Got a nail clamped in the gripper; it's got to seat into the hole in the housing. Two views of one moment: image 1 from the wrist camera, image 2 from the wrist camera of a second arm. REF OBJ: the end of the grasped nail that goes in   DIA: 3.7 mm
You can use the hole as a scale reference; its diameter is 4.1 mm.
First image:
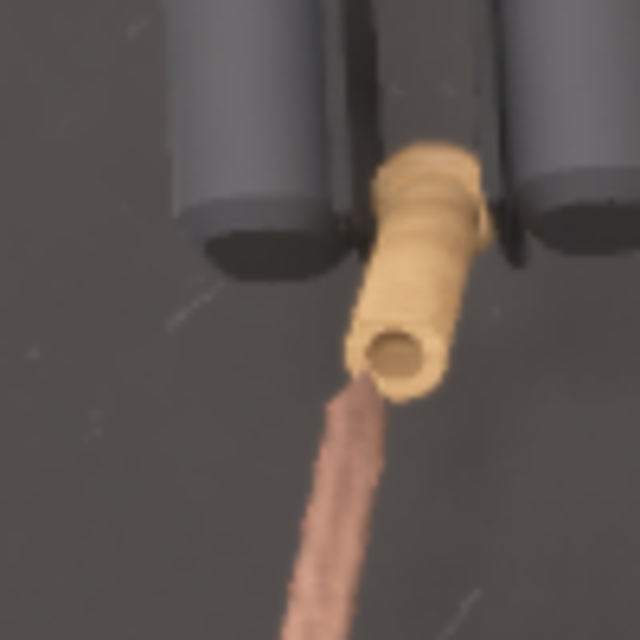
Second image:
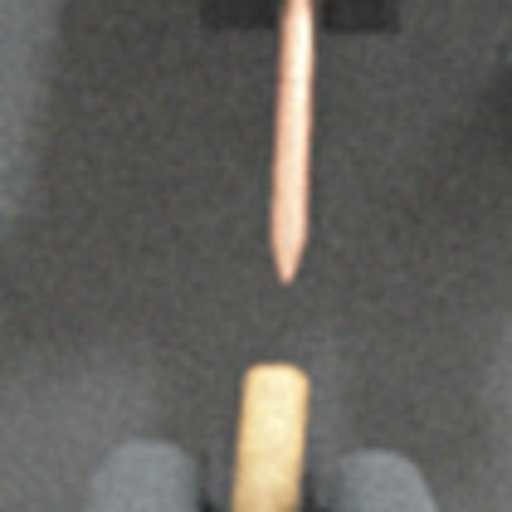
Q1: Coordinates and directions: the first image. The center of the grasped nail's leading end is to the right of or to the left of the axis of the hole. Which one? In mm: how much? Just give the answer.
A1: 1.5 mm left
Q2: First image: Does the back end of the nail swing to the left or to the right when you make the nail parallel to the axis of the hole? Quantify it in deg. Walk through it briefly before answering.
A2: Tip at (367, 370)
20 mm back along its center line: (334, 541)
If it were straight, that would be at (319, 537)
The difference has a component of 15.1 px to the right
At about 17.16 px/mm, that's 15.1 / 17.16 = 0.9 mm
Its back end leans asin(0.9 / 20) = 3° that way, so its tip points to the left
Answer: 3° left
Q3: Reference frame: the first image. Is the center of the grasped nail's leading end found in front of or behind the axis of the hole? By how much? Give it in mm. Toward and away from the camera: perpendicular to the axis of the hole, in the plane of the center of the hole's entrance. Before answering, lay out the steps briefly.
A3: The first image: tip at (367, 370), hole at (395, 355)
The second image: tip at (285, 282), hole at (277, 381)
Let g be the gap along the axis, d the offset away from the first image's camera, and s the offset to the right in the first image
s ≈ -1.5 mm
In the first image it looks 1.4 mm out along the axis: 0.5 g + 0.86 d + 0.01 s = 1.4
In the second image it looks 11.4 mm out along the axis: 0.88 g - 0.45 d - 0.16 s = 11.4
Solving: g = 10.4 mm, d = -4.4 mm
Answer: 4.4 mm in front
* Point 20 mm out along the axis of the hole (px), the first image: (353, 511)
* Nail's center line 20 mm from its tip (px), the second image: (292, 143)
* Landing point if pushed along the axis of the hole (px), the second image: (278, 361)
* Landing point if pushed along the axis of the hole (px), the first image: (388, 294)
